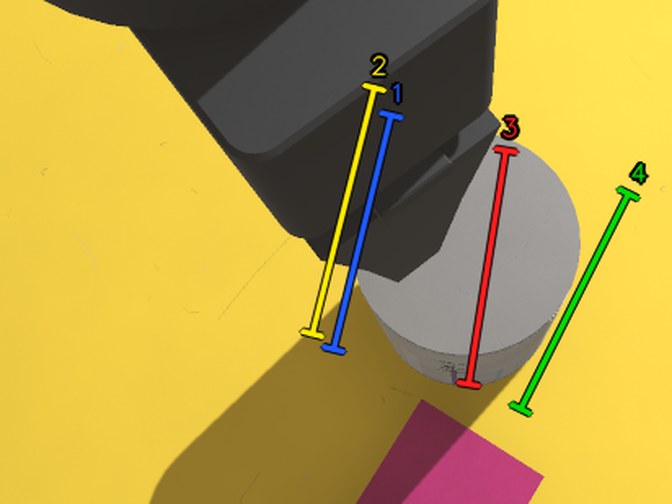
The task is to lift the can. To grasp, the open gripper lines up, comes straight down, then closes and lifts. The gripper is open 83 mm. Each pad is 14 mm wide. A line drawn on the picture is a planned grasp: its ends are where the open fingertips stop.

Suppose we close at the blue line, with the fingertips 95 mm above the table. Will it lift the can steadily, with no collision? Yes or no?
No
